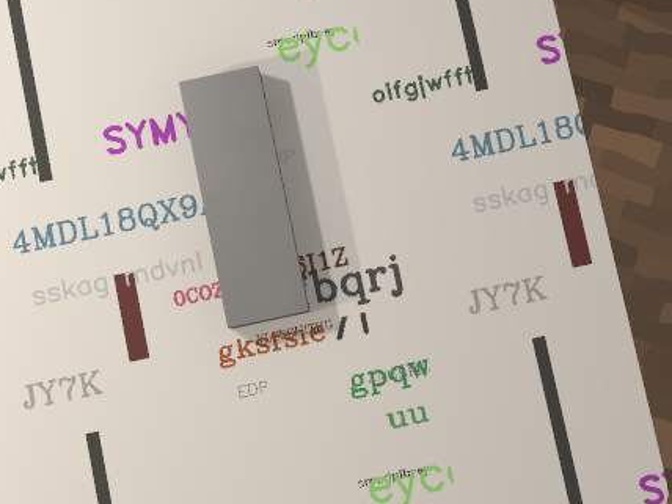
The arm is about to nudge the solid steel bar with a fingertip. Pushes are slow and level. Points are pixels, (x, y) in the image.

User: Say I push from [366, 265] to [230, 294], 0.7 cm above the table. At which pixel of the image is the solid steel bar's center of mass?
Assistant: [244, 197]

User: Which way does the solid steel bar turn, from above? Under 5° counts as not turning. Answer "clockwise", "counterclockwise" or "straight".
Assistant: clockwise
